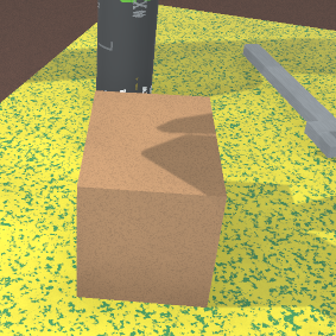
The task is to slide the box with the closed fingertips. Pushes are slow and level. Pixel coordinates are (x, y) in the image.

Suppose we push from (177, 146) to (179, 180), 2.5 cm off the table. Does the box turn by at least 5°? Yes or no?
Yes

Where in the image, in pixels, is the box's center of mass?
(147, 191)

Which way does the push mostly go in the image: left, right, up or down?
down
